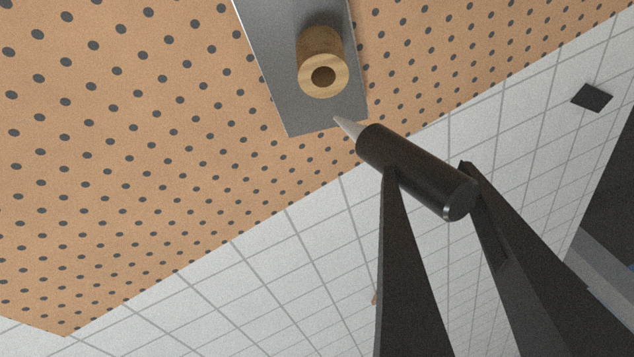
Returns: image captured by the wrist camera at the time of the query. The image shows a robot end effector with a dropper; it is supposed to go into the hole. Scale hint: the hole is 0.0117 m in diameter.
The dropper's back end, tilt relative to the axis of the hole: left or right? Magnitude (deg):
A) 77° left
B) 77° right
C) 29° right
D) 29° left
C

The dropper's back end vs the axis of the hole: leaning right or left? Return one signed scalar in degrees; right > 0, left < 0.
29

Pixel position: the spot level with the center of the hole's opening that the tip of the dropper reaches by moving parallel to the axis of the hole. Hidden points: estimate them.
(328, 78)

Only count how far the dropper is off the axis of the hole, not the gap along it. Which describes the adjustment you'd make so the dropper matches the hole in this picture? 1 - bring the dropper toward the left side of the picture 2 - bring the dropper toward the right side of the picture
1

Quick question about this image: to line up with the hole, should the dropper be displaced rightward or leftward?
It should be displaced leftward.

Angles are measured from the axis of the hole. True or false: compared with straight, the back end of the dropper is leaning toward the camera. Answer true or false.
true

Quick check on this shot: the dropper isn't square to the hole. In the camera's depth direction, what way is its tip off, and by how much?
Away from the camera, 8°

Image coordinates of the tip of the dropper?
(334, 117)

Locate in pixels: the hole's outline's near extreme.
(321, 66)

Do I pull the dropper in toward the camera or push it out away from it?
Pull it in toward the camera, 1 mm.

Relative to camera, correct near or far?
Near

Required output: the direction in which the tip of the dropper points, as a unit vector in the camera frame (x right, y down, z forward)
[-0.52, -0.49, 0.70]

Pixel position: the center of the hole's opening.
(323, 77)
